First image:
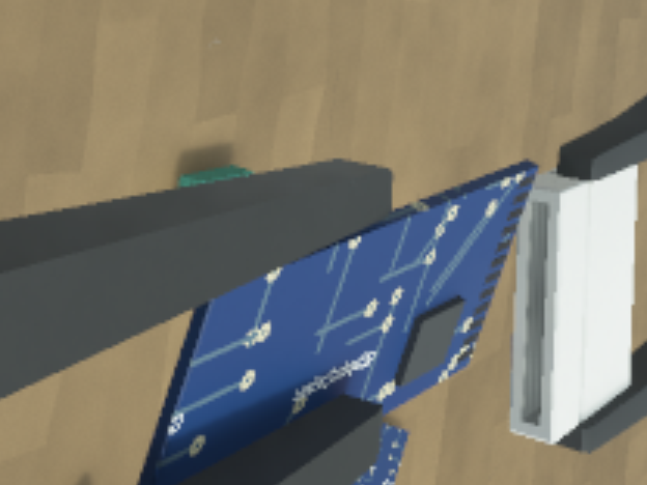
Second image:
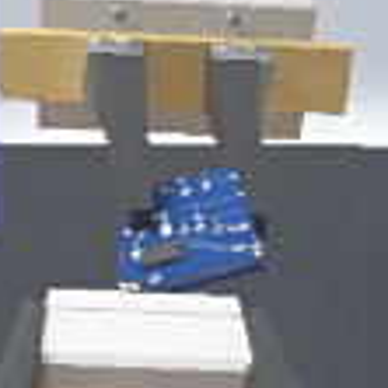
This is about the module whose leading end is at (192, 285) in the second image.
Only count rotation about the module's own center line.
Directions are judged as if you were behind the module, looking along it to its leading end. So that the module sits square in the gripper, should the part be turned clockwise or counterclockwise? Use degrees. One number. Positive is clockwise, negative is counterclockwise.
-18.4

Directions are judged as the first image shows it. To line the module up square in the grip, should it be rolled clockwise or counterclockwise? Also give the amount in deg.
Counterclockwise, 18.4 degrees
